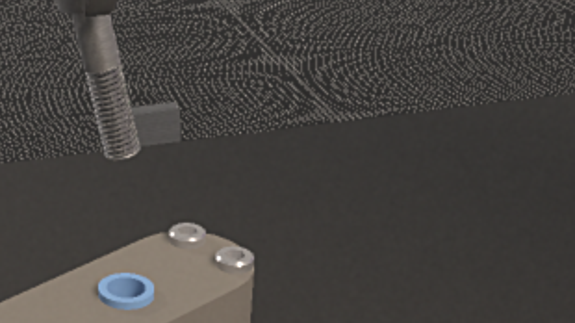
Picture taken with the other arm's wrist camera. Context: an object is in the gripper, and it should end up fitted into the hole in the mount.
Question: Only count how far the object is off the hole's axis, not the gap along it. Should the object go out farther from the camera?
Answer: No

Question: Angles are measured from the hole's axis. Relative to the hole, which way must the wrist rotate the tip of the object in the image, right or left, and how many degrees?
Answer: Left, 13 degrees

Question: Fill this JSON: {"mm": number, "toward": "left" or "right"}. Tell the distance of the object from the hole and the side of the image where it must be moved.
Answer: {"mm": 1.0, "toward": "right"}
